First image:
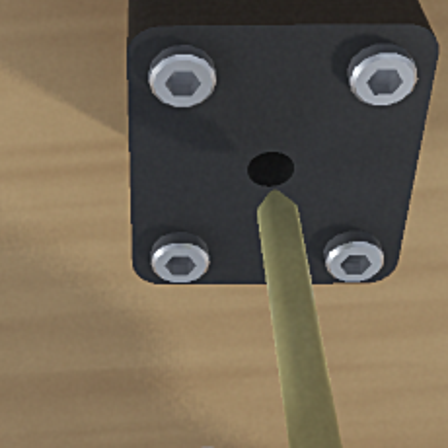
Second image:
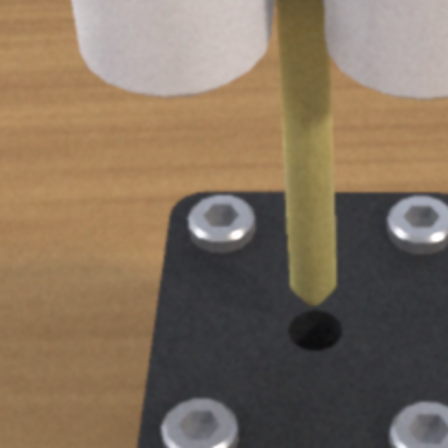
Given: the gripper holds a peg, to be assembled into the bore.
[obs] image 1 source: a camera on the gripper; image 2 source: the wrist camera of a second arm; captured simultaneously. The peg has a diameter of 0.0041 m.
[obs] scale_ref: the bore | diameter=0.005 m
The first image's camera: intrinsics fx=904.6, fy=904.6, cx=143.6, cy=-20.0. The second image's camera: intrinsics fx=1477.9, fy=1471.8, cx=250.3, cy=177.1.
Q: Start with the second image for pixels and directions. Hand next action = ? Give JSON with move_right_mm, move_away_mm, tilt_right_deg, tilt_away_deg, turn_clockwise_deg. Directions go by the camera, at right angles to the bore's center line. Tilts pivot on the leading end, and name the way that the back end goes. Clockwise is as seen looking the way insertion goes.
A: {"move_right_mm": 0.1, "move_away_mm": -0.2, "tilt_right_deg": 0, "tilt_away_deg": 0, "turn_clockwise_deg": 0}
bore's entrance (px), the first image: [270, 169]
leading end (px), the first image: [274, 194]
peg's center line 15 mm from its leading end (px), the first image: [294, 316]
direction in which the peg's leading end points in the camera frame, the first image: [0.01, -0.52, 0.86]
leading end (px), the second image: [313, 300]
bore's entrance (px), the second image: [315, 330]
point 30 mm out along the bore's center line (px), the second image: [307, 80]
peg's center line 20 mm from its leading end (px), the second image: [307, 135]
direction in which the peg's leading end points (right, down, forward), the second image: [0.05, 0.73, 0.68]
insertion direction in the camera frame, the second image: [0.05, 0.73, 0.68]
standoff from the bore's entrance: 3.9 mm
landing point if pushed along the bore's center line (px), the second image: [314, 328]
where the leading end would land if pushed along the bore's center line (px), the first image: [270, 168]
